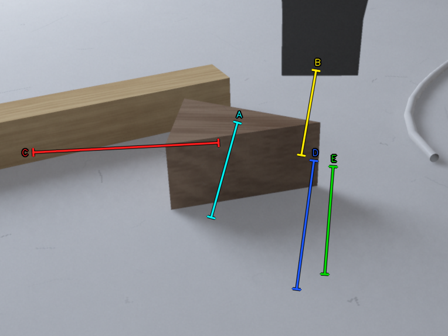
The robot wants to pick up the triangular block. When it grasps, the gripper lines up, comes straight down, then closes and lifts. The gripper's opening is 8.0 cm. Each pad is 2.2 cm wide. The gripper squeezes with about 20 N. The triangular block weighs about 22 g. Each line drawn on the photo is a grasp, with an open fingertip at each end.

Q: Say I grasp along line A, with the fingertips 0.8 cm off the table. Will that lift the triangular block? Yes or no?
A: Yes
